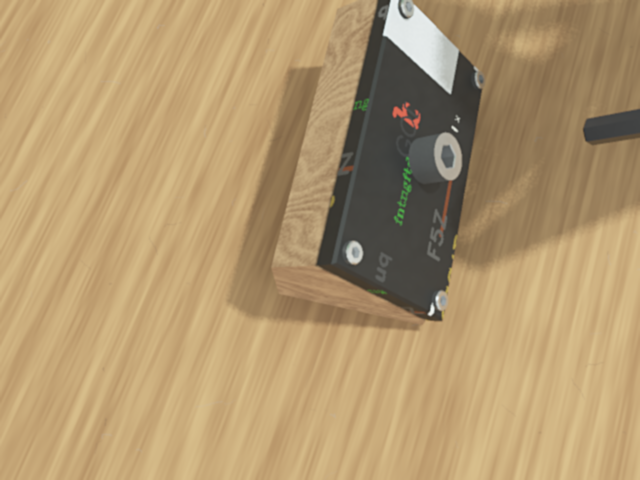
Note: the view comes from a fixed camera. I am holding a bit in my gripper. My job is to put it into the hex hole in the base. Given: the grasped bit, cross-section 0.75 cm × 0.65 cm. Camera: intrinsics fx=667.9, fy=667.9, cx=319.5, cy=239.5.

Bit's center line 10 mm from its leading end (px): x=626, y=125
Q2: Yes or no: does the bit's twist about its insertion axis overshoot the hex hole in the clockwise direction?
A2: Yes
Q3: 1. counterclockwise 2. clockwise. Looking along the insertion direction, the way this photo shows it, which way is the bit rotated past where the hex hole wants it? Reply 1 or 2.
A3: 2
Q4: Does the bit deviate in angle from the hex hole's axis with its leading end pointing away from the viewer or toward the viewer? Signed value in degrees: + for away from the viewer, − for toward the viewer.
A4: 0
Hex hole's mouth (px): x=448, y=156
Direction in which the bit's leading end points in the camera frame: [-0.71, 0.06, 0.70]
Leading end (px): x=587, y=132
